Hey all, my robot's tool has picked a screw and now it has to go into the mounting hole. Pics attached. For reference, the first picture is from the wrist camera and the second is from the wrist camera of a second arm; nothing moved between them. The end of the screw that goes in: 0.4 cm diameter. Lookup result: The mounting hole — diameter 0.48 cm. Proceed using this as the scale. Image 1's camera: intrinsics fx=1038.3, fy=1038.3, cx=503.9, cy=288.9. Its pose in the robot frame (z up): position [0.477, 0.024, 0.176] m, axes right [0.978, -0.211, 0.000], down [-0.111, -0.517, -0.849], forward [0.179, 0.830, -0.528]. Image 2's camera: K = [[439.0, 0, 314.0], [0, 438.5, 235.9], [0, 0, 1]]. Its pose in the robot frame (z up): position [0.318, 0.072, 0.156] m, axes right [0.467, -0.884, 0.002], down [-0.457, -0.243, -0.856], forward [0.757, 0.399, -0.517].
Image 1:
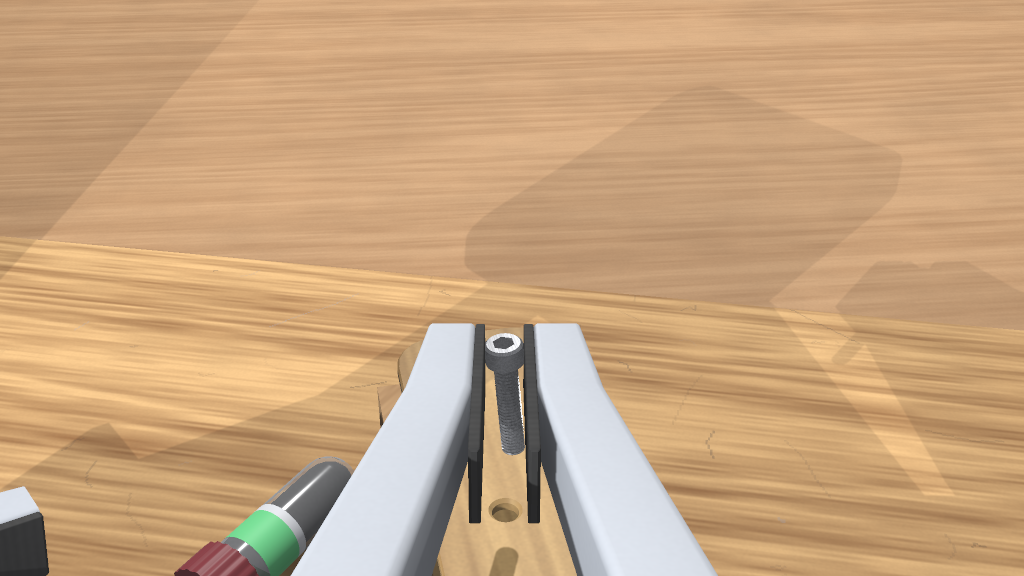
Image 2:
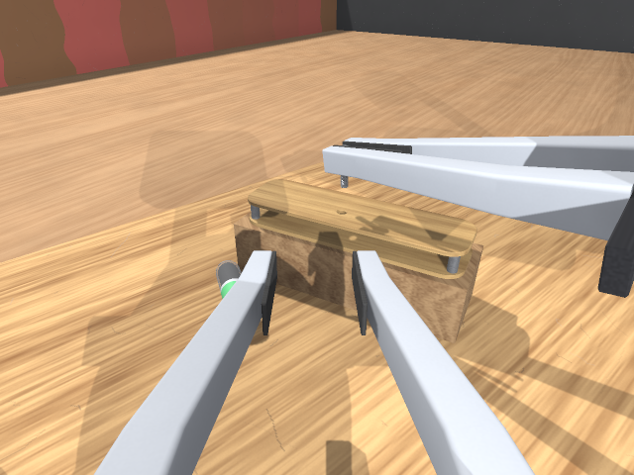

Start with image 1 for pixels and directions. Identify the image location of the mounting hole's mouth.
(505, 509)
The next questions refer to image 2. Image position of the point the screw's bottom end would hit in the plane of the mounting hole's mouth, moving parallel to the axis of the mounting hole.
(343, 210)
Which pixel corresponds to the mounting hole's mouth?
(342, 211)
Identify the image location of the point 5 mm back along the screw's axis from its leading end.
(344, 177)
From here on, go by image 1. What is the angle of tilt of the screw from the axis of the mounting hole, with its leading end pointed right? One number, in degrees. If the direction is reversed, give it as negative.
4
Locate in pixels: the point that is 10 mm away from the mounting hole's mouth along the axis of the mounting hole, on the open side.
(505, 466)
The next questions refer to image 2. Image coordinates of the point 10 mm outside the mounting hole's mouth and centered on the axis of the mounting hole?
(342, 194)
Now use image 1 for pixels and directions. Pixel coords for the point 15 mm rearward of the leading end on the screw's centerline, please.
(506, 375)
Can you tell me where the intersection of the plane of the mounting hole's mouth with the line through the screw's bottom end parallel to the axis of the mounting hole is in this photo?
(513, 509)
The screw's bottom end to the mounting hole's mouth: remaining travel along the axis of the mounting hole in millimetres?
14.0 mm
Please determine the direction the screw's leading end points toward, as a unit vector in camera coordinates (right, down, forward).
[0.08, 0.85, 0.52]
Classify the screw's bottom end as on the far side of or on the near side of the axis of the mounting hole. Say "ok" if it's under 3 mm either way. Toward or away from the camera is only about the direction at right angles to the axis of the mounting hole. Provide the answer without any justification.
ok
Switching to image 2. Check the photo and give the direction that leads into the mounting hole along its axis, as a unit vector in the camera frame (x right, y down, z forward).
[0.00, 0.86, 0.52]
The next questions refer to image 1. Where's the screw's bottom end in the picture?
(513, 448)
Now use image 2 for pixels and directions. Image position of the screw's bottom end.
(344, 186)
